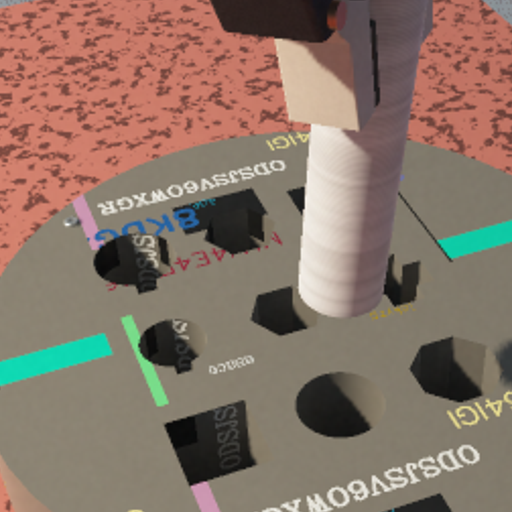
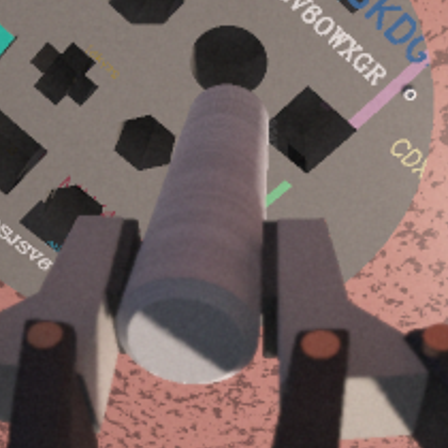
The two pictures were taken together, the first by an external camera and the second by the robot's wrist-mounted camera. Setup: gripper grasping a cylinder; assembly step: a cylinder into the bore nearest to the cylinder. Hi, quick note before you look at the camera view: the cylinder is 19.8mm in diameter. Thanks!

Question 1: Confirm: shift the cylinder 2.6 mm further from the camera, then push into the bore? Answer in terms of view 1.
Not yet. Tilt the cylinder's rear end 4.9° to the left, pivoting on its tip. Then make that move, and slide it straight in.
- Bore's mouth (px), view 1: x=340, y=404
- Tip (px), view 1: x=339, y=294
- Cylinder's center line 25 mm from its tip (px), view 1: x=349, y=210
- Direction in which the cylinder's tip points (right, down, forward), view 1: [-0.05, 0.69, 0.72]
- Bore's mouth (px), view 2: x=228, y=62
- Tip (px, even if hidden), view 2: x=228, y=119
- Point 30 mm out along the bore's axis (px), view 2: x=221, y=105
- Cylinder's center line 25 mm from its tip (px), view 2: x=220, y=163
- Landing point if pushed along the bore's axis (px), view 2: x=236, y=59
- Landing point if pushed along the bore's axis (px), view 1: x=340, y=411
